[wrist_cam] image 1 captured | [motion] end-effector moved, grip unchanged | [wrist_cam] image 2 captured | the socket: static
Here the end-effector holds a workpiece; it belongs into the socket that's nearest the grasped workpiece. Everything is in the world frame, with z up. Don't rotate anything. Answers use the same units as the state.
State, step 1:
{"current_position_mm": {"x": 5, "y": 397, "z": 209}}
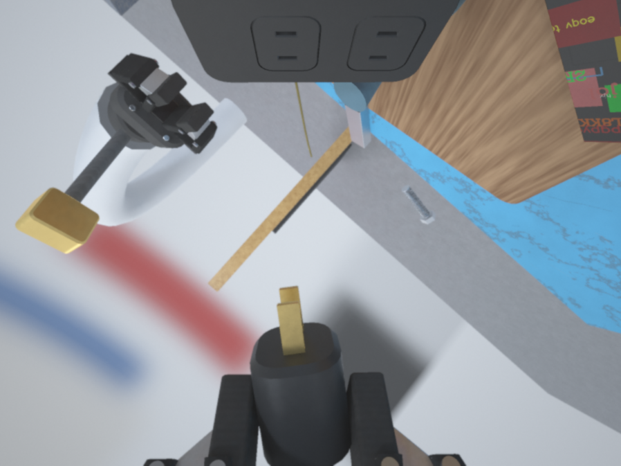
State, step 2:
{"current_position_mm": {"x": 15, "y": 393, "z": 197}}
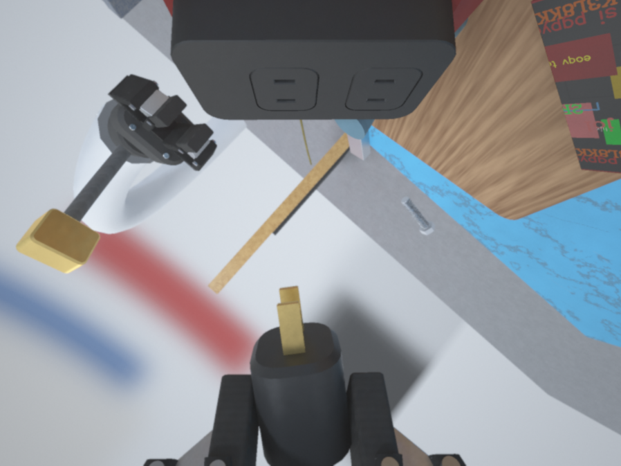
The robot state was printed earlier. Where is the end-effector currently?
{"x": 15, "y": 393, "z": 197}
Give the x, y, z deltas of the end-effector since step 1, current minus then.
{"x": 10, "y": -4, "z": -12}
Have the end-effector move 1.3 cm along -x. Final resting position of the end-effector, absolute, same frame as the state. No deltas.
{"x": 2, "y": 393, "z": 197}
